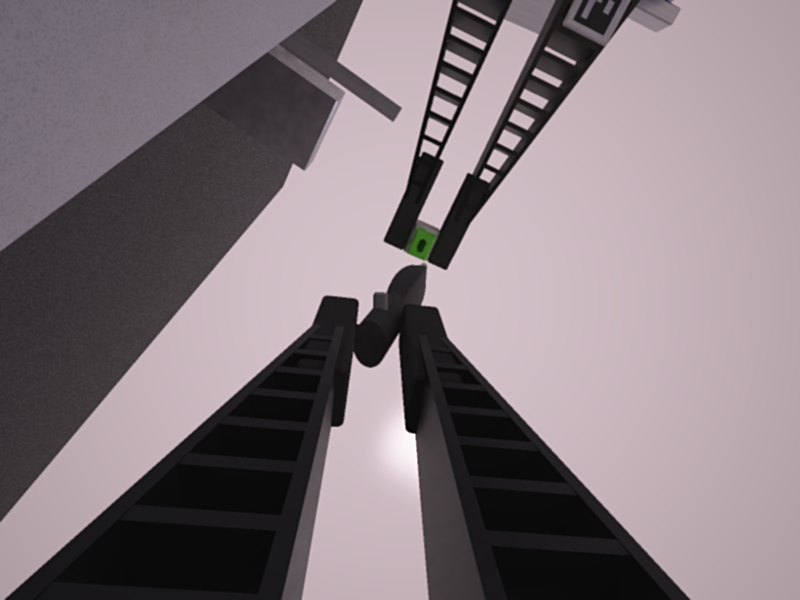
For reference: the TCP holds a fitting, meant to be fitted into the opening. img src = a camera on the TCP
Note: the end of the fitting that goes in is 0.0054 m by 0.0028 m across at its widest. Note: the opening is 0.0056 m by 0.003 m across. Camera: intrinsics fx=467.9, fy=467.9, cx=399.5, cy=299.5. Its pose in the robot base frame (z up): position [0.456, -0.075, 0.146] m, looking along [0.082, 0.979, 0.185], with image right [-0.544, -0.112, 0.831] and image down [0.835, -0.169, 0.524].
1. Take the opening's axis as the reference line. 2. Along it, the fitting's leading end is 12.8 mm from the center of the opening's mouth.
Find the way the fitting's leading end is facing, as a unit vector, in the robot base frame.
[-0.28, 0.94, 0.20]

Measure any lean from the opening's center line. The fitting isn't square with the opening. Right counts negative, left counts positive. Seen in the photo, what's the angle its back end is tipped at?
9°

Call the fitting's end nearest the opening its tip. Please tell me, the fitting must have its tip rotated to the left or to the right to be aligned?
To the left.

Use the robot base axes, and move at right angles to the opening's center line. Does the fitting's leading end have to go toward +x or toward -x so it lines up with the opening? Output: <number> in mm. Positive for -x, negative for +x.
+5

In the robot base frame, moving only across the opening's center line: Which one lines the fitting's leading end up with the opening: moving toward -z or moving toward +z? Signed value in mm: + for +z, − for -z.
-5

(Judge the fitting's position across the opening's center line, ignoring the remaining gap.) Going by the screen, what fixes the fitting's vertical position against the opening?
Bring it higher

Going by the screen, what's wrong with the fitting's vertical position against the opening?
It's low

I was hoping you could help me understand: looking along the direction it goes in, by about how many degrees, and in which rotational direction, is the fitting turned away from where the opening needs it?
21° counterclockwise

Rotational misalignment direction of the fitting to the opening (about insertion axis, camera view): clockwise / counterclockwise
counterclockwise

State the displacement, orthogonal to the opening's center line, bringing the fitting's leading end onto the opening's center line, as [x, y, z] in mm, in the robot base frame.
[-5.1, -0.6, -4.6]

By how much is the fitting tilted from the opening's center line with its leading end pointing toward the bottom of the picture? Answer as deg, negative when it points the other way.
-1

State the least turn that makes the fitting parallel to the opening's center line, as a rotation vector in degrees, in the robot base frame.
[-7, -1, -6]

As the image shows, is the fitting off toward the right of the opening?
Yes

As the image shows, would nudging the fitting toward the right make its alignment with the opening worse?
Yes

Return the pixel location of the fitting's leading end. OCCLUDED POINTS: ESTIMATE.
[423, 269]

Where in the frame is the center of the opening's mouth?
[421, 245]

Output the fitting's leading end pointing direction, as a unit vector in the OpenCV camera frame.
[0.21, -0.29, 0.93]

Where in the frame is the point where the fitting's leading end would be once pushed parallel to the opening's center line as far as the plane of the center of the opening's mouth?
[423, 262]

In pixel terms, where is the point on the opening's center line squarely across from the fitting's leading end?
[421, 251]
